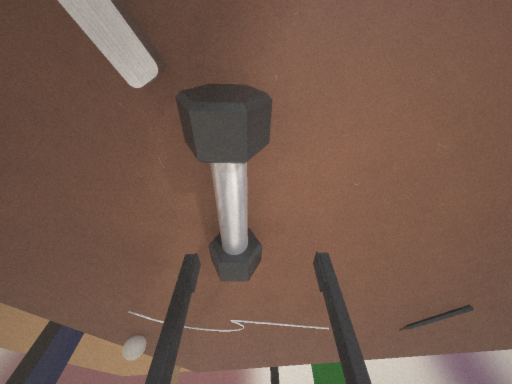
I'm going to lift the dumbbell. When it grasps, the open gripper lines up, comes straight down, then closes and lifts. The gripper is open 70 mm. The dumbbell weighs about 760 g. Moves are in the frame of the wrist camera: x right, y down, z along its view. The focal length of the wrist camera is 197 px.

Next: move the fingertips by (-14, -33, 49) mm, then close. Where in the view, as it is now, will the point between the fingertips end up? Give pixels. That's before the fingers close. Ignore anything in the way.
(240, 199)

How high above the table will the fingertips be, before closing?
9 mm

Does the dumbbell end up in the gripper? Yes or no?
Yes
